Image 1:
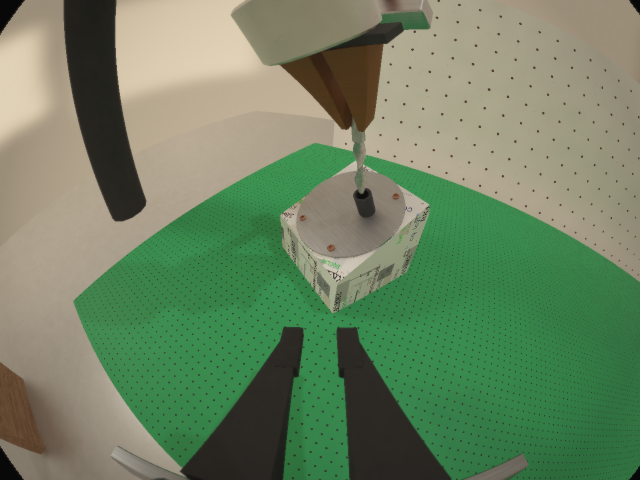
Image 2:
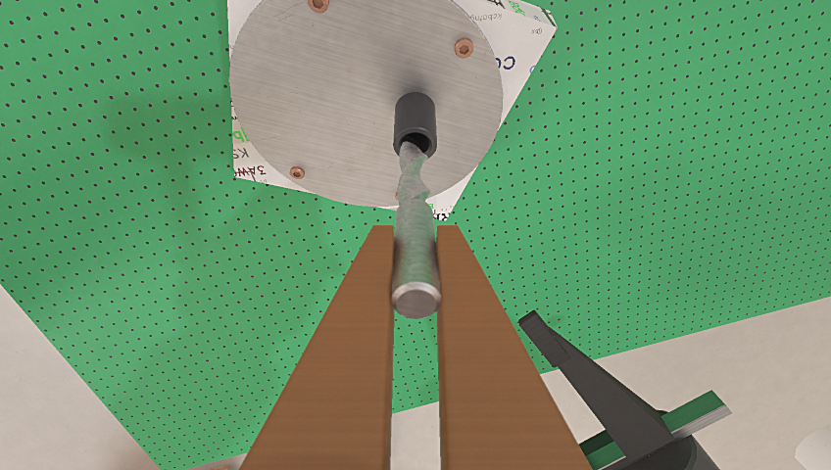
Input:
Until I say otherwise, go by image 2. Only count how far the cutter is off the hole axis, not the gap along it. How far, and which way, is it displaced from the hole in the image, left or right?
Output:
0.7 mm left
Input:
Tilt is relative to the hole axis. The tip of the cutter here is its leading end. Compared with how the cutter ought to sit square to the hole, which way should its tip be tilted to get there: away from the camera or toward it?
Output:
Toward it
